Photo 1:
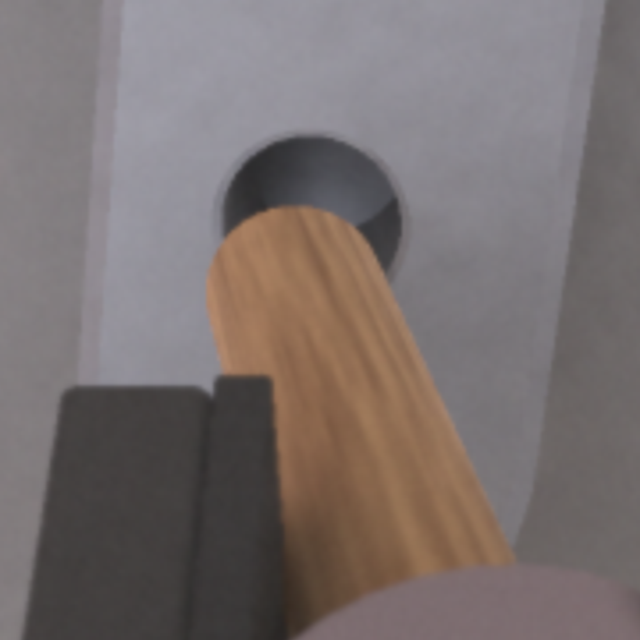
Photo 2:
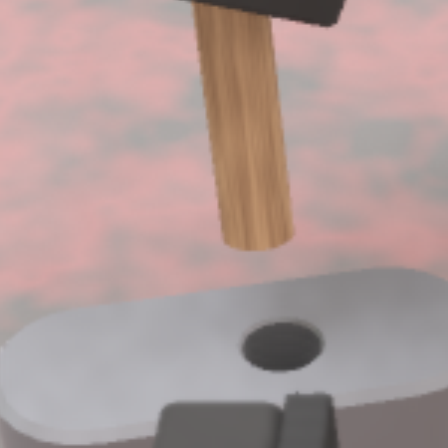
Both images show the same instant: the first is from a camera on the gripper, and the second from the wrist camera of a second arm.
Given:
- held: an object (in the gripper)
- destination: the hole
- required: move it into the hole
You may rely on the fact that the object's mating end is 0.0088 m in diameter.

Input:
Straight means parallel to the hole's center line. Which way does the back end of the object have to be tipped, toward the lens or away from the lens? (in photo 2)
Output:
Toward the lens

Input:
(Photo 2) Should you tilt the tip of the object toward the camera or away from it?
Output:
away

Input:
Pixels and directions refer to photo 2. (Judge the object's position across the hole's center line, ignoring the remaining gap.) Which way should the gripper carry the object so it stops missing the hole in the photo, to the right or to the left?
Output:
It should carry it to the right.

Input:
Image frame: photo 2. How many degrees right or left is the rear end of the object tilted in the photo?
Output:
2° left.

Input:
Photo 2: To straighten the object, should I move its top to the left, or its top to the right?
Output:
Top to the right
